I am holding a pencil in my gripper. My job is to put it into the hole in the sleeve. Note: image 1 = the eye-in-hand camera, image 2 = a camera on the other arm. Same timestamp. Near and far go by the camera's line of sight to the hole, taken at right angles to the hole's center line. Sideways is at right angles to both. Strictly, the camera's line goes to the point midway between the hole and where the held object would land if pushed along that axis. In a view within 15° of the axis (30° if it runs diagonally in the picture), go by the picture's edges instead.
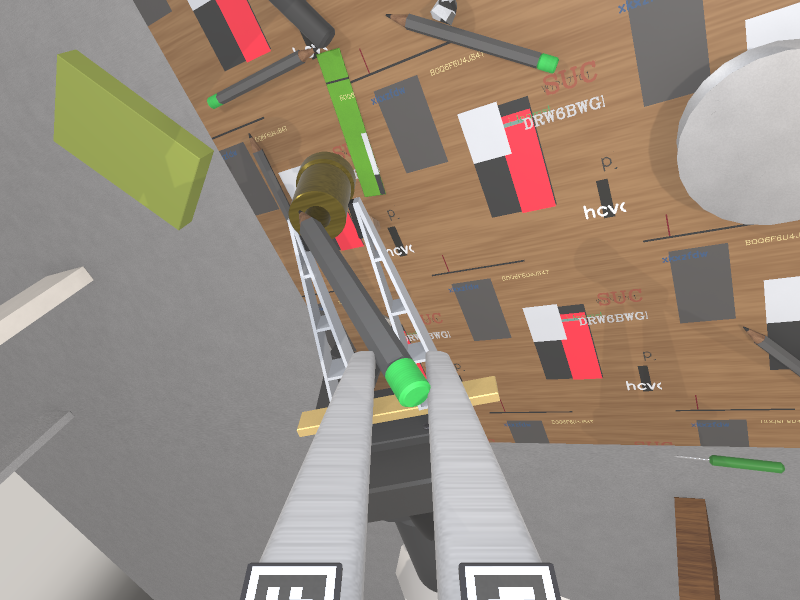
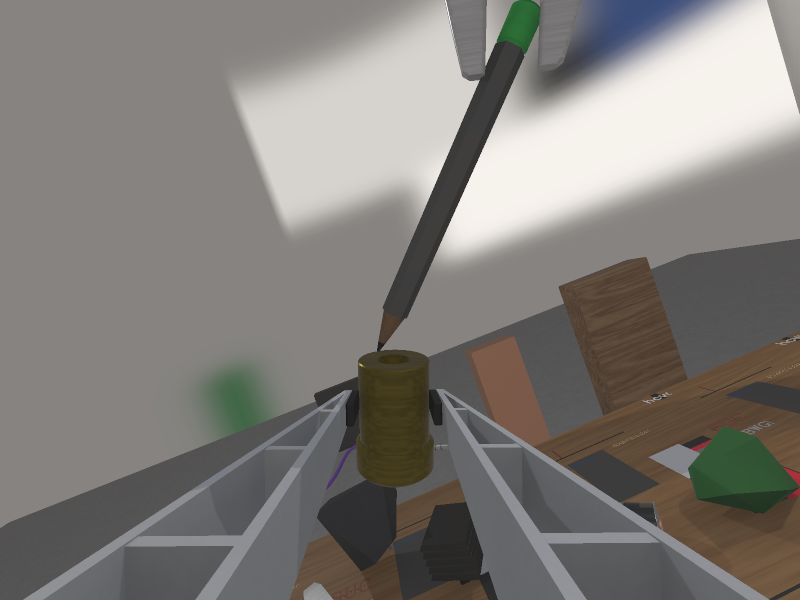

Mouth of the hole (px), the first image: [317, 217]
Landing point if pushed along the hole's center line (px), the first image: [300, 209]

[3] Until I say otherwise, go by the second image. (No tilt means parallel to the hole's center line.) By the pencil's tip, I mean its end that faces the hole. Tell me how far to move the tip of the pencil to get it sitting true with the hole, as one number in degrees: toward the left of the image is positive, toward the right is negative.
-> -23°

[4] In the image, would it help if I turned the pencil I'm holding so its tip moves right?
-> Yes
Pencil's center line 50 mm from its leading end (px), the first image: [340, 275]

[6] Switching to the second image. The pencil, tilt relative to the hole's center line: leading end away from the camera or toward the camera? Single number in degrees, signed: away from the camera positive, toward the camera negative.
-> 7

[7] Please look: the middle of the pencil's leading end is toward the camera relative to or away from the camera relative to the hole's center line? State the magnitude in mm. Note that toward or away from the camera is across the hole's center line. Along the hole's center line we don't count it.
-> Away, 6 mm
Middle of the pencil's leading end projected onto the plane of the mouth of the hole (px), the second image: [378, 354]
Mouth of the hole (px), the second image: [393, 359]
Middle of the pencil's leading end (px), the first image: [299, 211]
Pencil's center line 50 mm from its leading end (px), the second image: [438, 213]
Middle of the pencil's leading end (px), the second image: [378, 350]
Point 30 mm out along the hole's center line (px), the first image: [307, 258]
